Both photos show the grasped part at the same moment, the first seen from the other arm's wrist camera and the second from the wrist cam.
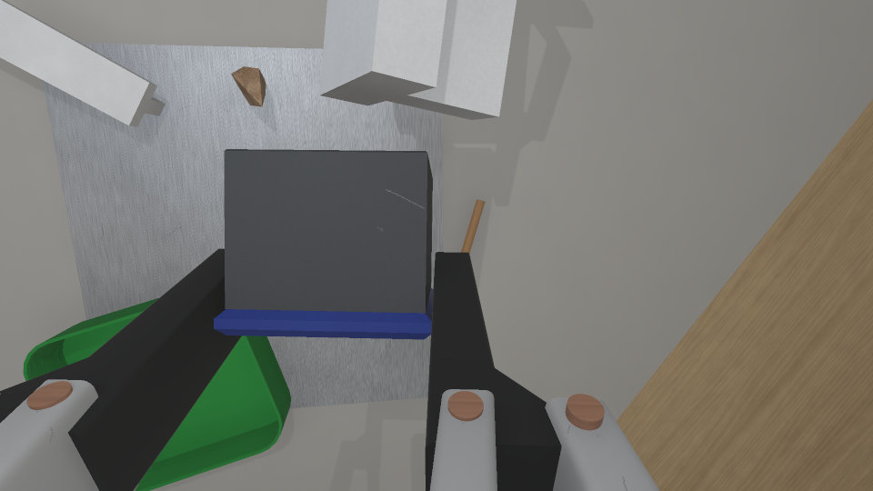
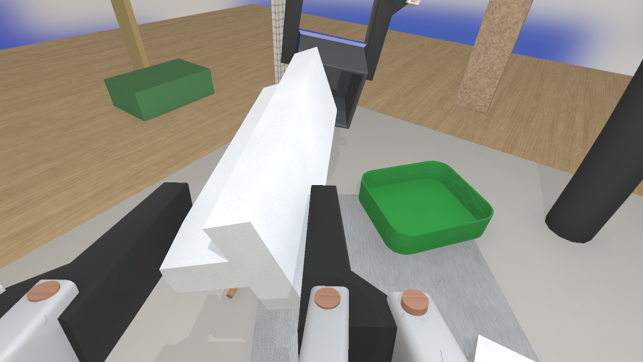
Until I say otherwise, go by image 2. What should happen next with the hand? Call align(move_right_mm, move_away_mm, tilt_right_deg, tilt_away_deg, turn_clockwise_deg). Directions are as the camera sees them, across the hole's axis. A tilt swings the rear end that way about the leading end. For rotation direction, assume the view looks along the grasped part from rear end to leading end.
align(16.7, 11.9, 6, 7, 30)

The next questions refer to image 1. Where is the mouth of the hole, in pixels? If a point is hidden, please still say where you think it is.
(348, 165)

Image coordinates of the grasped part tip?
(419, 103)

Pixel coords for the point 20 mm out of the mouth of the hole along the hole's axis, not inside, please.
(348, 83)

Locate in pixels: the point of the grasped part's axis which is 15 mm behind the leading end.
(428, 31)

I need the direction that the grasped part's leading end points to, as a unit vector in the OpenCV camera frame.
[-0.13, 0.98, 0.16]

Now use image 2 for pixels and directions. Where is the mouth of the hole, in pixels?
(325, 97)

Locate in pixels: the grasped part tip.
(296, 88)

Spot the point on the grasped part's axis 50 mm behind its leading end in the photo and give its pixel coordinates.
(277, 137)

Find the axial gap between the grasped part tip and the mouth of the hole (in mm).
12.4 mm

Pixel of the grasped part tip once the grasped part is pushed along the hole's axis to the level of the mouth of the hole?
(298, 77)

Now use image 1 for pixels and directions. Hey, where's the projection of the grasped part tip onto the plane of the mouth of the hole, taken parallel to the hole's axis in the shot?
(418, 159)

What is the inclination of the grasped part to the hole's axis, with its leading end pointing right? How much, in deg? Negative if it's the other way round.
-6
